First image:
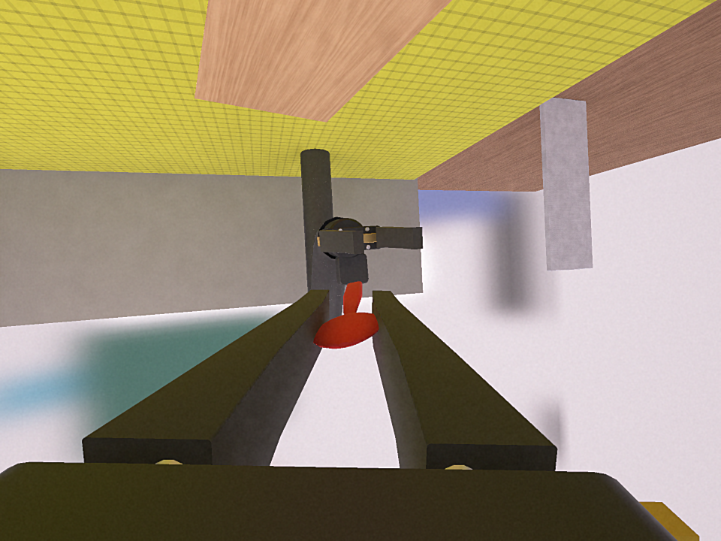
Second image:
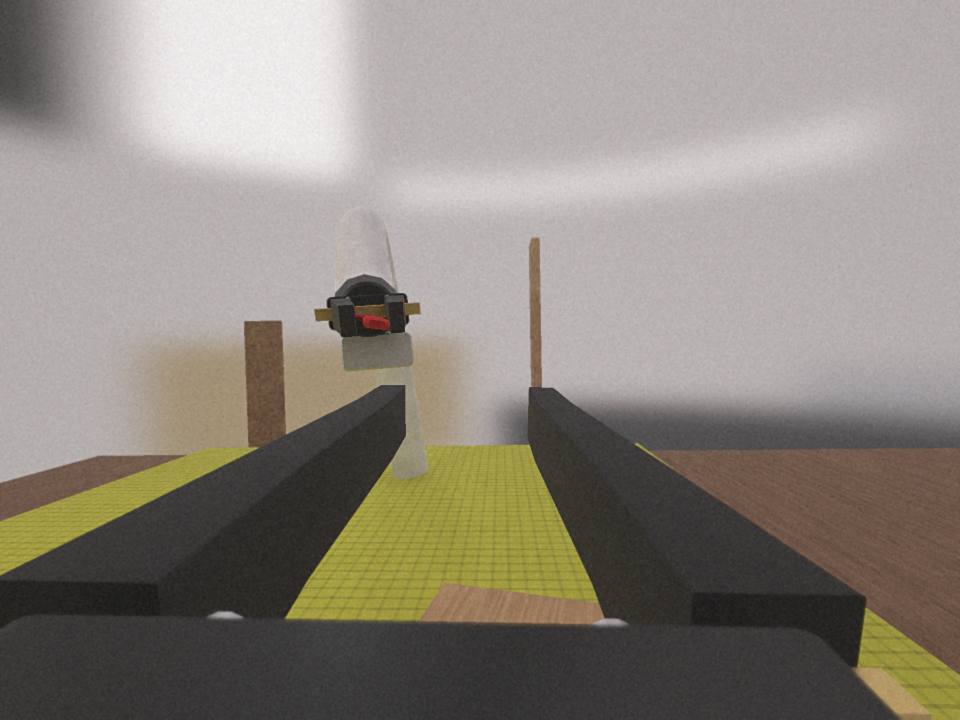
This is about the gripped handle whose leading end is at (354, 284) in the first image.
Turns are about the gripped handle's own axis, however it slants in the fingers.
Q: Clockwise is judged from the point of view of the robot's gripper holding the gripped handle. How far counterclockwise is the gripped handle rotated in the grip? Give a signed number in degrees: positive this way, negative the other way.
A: 13
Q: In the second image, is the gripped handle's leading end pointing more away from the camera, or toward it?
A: toward
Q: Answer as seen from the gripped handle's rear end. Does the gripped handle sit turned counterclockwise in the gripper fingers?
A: yes
